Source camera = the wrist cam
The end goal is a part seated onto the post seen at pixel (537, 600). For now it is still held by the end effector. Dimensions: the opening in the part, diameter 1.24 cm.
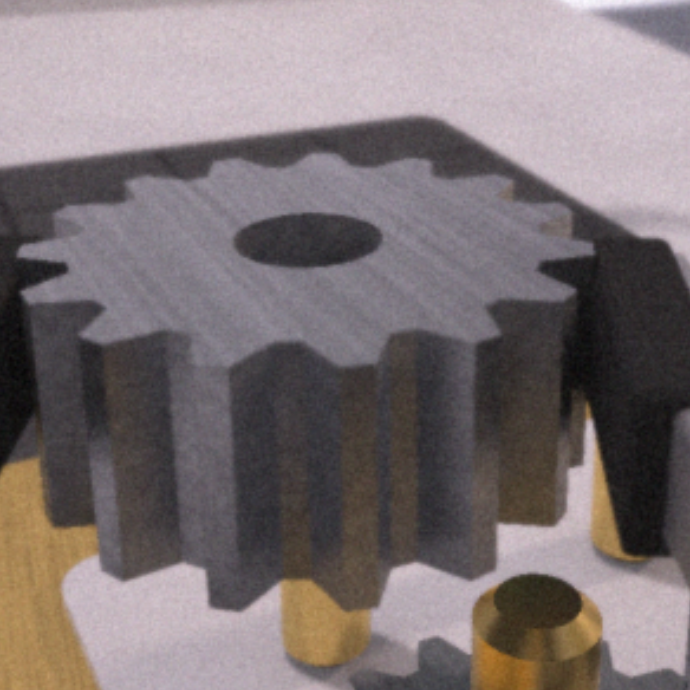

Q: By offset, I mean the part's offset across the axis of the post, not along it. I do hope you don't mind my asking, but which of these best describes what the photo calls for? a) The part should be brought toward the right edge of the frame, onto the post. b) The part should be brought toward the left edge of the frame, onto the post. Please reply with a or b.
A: a
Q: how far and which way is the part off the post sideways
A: 19.9 mm left
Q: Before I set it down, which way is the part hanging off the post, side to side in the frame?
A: Left
